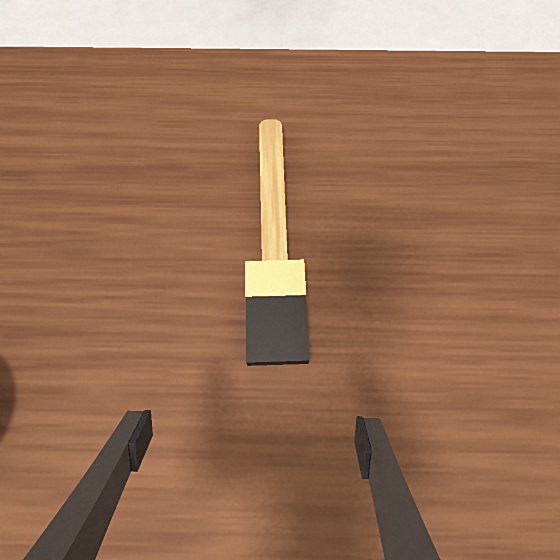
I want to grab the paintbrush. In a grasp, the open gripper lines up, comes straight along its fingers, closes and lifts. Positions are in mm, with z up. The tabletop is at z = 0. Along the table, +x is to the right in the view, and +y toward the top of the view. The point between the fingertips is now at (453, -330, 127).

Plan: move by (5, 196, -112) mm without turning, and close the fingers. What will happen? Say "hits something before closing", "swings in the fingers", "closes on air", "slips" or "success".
slips
